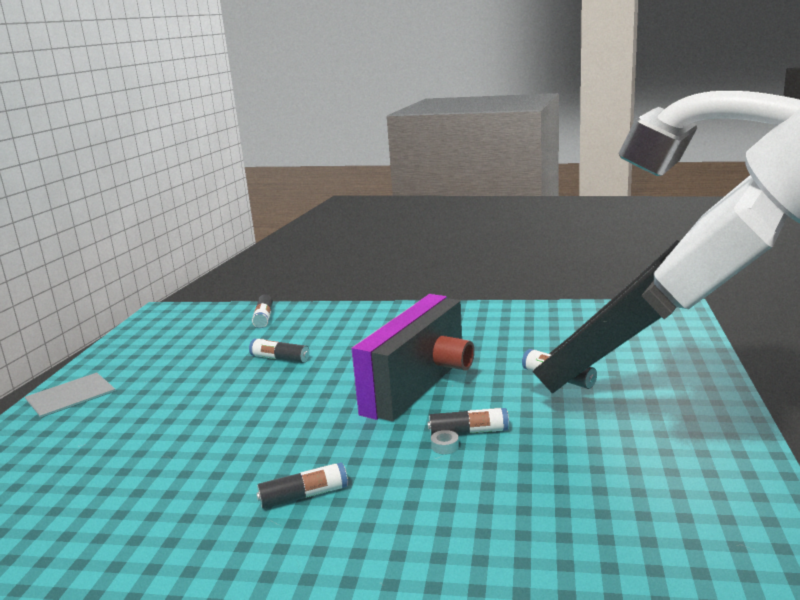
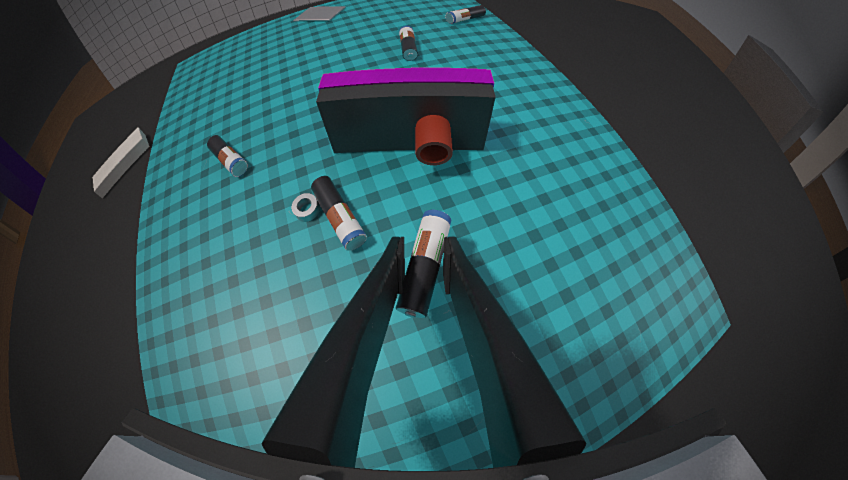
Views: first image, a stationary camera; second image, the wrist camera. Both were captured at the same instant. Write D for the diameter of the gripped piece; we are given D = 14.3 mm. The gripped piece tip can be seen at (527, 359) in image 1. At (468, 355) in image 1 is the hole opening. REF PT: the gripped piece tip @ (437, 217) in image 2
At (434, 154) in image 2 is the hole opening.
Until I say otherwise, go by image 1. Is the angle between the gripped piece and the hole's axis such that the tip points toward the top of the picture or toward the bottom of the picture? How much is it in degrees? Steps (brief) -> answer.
Tip at (527, 359)
50 mm back along its center line: (591, 378)
If it were straight, that would be at (600, 371)
The difference has a component of 8.0 px toward the bottom of the picture
At about 1.56 px/mm, that's 8.0 / 1.56 = 5.1 mm
Its back end leans asin(5.1 / 50) = 6° that way, so its tip points toward the top of the picture
Answer: Up, 6°
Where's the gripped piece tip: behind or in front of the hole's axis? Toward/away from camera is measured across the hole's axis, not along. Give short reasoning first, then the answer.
Image 1: tip at (527, 359), hole at (468, 355)
Image 2: tip at (437, 217), hole at (434, 154)
Let g be the gap along the axis, d the offset away from image 1's camera, and s the offset downward in image 1
s ≈ -5.0 mm
In image 1 it looks 40.4 mm out along the axis: 0.91 g + 0.41 d = 40.4
In image 2 it looks 0.5 mm across the axis (right is positive): 0.86 d - 0.51 s = 0.5
Solving: g = 45.5 mm, d = -2.4 mm
Answer: In front
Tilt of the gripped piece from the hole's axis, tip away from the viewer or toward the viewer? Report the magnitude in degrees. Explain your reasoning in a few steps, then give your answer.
If it were straight, the gripped piece would be seen about 70° from end-on
It's seen about 56° from end-on
Its back end leans 70 - 56 = 14° toward the viewer, so its tip points away from the viewer
Answer: Away, 14°
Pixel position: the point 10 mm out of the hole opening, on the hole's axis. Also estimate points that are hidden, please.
(480, 358)
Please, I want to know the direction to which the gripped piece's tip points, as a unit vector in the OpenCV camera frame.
[-0.69, -0.19, 0.70]
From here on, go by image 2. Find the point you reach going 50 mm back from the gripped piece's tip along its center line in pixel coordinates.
(410, 313)
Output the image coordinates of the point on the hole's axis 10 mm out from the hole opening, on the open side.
(434, 167)
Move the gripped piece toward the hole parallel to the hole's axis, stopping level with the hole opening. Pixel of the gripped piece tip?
(434, 148)
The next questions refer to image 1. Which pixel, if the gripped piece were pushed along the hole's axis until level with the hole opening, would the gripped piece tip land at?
(467, 348)
